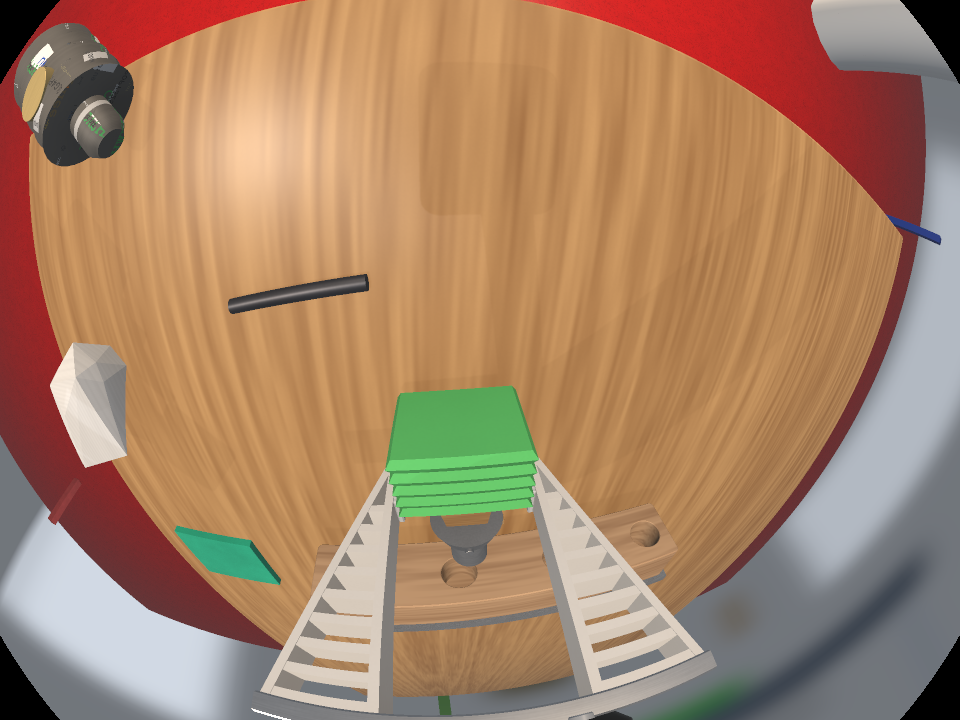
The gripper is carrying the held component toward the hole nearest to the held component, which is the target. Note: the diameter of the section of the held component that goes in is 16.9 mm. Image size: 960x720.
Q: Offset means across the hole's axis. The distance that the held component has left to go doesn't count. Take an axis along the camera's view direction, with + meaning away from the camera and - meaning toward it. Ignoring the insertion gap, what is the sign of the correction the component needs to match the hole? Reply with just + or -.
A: -

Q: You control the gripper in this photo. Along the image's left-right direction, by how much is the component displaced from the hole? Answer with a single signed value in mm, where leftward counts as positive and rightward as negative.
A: -6.0 mm

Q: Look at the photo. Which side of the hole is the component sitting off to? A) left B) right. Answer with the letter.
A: B

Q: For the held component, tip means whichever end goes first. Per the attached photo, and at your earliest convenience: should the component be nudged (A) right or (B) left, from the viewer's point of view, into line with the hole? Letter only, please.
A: B
